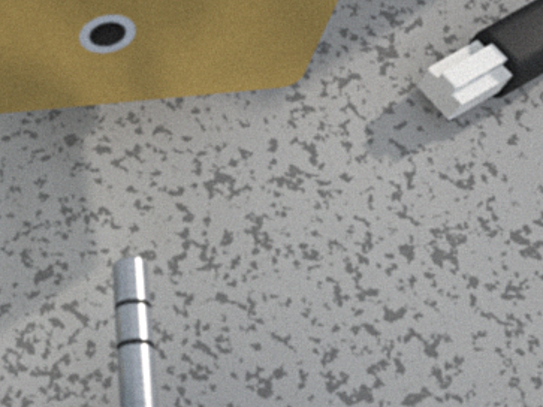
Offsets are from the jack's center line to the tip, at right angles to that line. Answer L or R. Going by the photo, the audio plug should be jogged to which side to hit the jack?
R

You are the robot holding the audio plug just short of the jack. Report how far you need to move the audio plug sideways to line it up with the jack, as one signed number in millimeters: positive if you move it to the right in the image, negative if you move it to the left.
+2 mm

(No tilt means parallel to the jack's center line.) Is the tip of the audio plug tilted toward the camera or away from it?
away

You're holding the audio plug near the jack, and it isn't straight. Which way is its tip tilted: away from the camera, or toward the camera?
away

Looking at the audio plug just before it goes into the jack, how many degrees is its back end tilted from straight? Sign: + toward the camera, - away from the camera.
+7.4°

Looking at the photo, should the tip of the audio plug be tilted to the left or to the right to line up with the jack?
To the left.

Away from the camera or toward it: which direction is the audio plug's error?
Away from the camera.

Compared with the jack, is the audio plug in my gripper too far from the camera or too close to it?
It's too far from the camera.
